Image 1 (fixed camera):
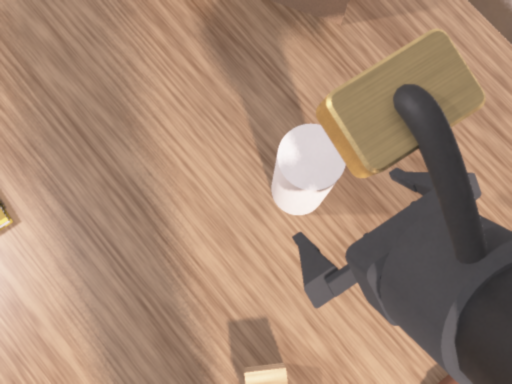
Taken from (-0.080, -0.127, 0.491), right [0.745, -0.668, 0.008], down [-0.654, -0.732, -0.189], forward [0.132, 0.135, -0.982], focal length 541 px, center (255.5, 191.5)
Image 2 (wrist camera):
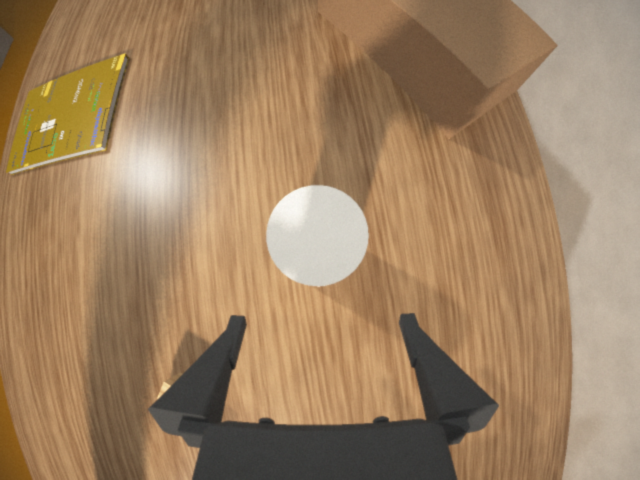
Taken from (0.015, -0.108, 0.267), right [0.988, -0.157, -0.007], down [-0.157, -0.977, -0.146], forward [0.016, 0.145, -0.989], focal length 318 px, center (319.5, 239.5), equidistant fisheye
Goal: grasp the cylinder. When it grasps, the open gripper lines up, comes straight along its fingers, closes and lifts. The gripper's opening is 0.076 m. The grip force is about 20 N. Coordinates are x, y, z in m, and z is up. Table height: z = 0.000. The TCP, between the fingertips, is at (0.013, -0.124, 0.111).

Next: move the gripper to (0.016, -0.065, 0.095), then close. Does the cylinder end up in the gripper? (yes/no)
yes

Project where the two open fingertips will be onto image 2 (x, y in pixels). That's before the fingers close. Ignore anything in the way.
(244, 211) and (378, 209)

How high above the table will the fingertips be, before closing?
0.095 m

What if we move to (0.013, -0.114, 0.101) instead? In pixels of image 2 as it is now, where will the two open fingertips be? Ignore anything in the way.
(248, 299) and (391, 298)

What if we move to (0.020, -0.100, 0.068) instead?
(267, 273) and (387, 272)

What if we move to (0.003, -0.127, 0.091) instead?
(239, 322) and (374, 322)

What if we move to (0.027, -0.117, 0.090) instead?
(277, 299) and (412, 296)

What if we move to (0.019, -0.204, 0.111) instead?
(285, 459) and (426, 452)

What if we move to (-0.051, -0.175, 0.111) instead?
(157, 417) and (290, 431)

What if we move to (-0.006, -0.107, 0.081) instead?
(224, 290) and (351, 290)

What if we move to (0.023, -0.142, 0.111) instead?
(271, 352) and (423, 347)
